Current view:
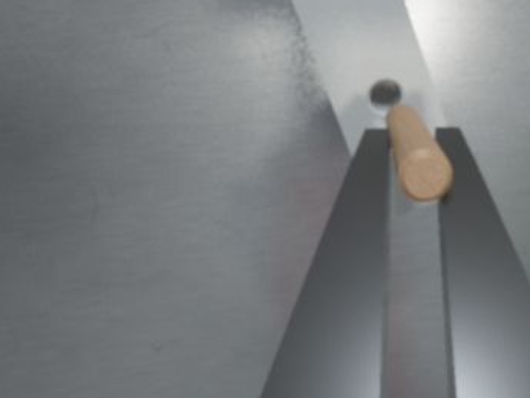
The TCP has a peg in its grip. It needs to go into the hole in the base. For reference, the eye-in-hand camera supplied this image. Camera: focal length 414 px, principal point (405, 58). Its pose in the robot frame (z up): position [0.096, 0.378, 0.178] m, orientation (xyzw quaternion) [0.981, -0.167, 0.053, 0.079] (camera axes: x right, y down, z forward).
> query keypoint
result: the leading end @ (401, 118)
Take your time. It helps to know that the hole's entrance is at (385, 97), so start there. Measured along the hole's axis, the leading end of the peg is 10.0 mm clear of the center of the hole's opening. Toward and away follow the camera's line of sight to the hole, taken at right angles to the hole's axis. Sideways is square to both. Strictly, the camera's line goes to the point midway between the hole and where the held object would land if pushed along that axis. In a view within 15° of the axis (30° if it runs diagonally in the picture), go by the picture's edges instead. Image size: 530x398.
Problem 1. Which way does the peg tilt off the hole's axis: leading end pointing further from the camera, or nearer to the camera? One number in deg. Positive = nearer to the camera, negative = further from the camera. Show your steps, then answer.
Leading end at (401, 118)
50 mm back along its center line: (420, 164)
If it were straight, that would be at (427, 180)
The difference has a component of 16.5 px nearer to the camera
At about 4.06 px/mm, that's 16.5 / 4.06 = 4.1 mm
Its tail end leans asin(4.1 / 50) = 5° that way, so its leading end points further from the camera
=> -5
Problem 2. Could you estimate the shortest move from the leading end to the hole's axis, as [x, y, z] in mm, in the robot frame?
[-2.5, 6.7, 0.0]
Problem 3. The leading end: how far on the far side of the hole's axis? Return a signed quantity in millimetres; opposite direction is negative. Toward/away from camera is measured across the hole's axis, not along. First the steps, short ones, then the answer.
Leading end at (401, 118), hole at (385, 97)
Gap along the axis ≈ 10.0 mm
Pushed straight in, it lands at (398, 111)
Its miss has a component of 17.8 px further from the camera
Scale that way ≈ 2.6 px/mm
Offset = 17.8 / 2.6 = 6.8 mm
=> 6.8
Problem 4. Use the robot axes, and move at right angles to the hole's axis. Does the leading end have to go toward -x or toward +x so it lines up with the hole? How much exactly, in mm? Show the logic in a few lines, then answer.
Move to the right ≈ -2.3 mm, along [1.00, 0.03, 0.00]
Move further from the camera ≈ -6.8 mm, along [0.03, -1.00, 0.00]
x: -2.3 × 1.0 + -6.8 × 0.03 = -2.5 mm
=> 2.5 mm -x
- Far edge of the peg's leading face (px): (405, 130)
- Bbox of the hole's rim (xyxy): [369, 81, 401, 112]
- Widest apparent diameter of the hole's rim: 33 px
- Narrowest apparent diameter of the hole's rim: 31 px
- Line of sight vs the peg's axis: 13°
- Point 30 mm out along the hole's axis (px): (394, 120)
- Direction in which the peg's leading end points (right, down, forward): [-0.10, -0.06, 0.99]
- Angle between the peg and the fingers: 42°
